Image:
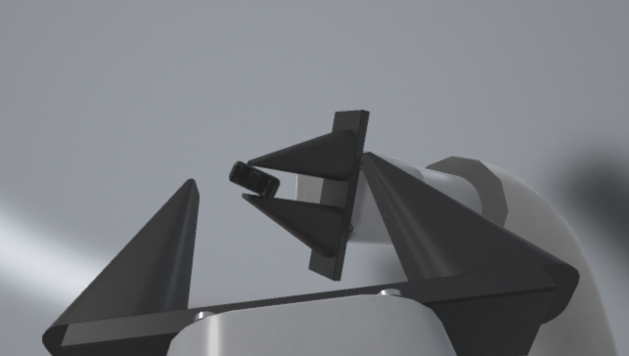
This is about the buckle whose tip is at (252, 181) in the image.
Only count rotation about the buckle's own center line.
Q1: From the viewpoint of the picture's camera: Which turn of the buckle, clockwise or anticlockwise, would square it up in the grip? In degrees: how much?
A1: 15.3° anticlockwise
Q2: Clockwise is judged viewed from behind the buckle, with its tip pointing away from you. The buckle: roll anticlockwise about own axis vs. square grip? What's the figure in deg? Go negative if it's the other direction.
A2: 15.3
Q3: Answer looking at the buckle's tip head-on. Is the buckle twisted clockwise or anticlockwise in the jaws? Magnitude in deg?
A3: 15.3° clockwise
